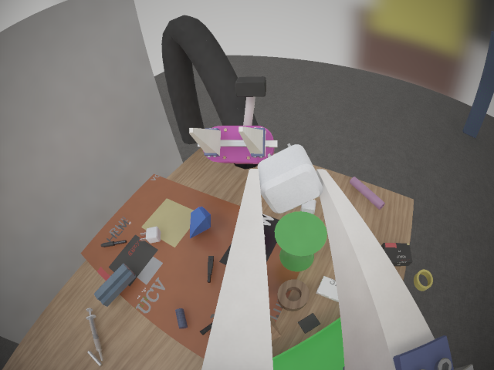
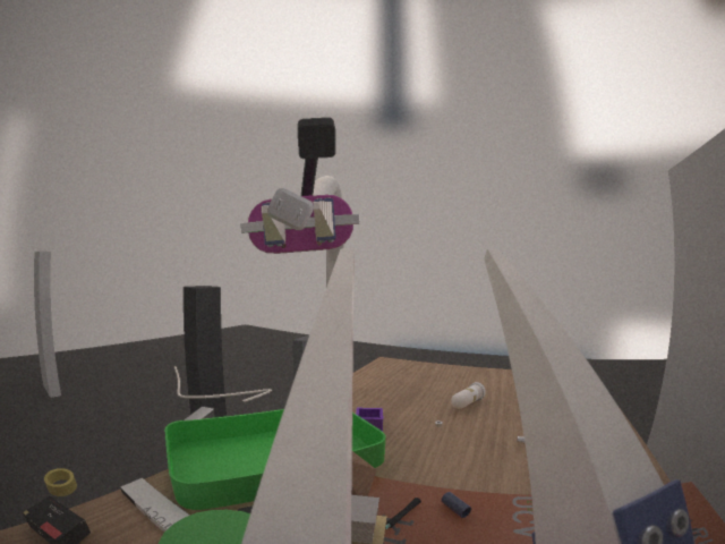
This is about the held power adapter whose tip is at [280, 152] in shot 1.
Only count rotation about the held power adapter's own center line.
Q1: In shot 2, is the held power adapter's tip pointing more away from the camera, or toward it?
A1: Toward
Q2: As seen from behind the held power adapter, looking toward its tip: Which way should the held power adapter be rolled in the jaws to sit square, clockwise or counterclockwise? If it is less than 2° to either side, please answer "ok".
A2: Clockwise
